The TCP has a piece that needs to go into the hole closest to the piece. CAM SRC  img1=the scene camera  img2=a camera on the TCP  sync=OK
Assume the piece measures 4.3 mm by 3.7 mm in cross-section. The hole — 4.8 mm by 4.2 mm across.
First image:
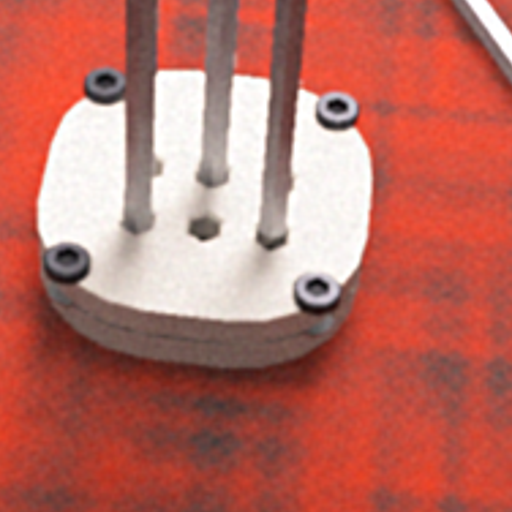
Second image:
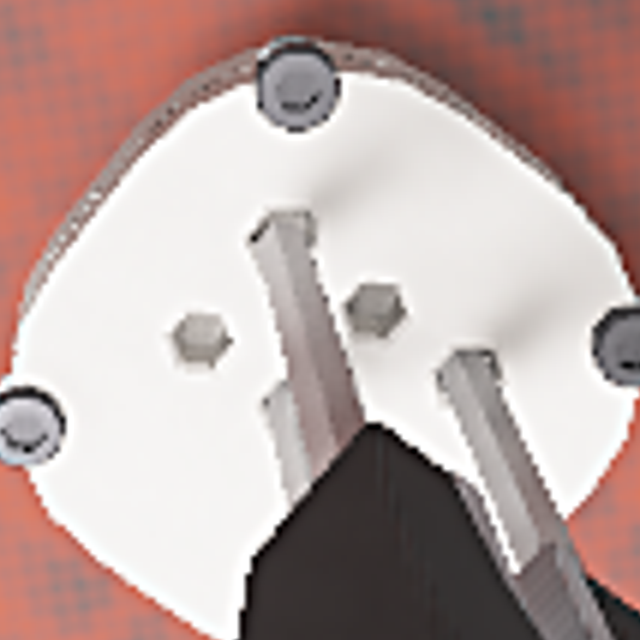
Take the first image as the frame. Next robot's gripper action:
It's lined up and straight, so slide it straight in.
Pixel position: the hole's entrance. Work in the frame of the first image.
(271, 234)
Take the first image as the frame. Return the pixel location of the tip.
(272, 227)
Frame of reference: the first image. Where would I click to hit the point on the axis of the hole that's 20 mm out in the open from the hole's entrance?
(281, 127)
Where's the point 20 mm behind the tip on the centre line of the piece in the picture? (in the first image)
(281, 120)
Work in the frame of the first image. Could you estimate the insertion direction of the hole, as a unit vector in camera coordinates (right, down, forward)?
[0.00, 0.68, 0.74]
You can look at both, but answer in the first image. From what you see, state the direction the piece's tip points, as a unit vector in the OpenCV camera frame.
[0.01, 0.68, 0.74]
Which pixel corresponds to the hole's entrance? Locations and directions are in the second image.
(283, 241)
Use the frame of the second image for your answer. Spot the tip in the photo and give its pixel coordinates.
(283, 247)
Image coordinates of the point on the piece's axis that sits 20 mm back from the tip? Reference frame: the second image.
(311, 343)
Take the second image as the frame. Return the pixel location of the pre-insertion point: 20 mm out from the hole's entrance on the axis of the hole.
(308, 334)
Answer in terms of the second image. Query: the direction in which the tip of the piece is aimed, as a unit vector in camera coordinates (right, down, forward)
[-0.01, -0.34, 0.94]
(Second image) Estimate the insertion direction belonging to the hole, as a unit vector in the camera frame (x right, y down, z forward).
[0.00, -0.33, 0.94]
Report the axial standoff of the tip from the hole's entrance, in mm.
1
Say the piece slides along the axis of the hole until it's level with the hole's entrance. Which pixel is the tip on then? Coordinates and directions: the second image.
(282, 243)
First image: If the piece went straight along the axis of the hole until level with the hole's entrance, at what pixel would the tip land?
(271, 233)
